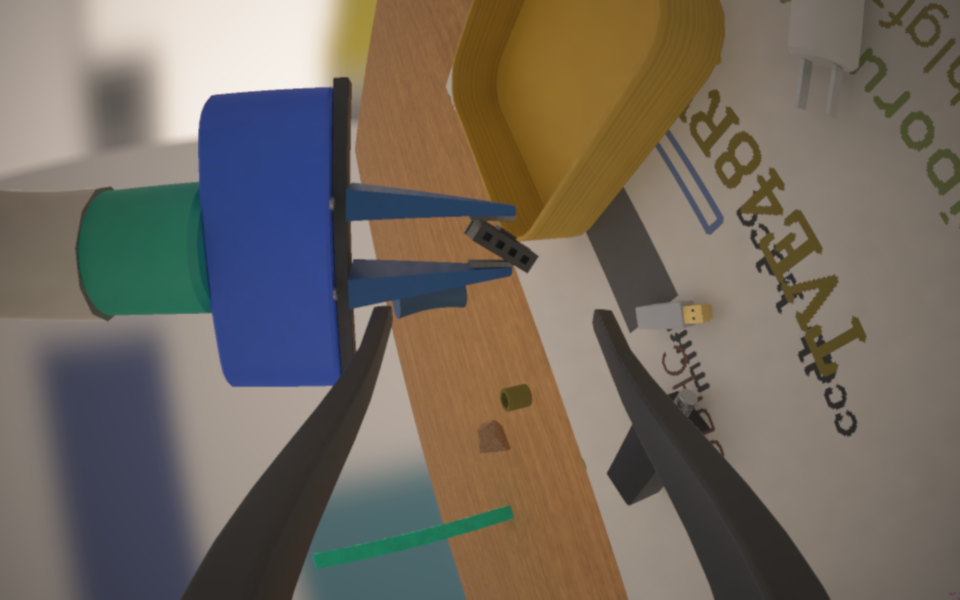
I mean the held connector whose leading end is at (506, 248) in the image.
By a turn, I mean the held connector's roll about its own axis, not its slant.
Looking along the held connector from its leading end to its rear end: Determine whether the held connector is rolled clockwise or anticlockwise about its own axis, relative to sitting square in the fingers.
clockwise
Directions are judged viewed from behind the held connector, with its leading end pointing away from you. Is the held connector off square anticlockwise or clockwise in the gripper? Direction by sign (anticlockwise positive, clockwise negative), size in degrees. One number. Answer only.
+30
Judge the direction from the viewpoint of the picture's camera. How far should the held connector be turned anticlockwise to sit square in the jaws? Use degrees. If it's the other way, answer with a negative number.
+30
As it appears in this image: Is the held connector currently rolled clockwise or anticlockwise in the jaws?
clockwise
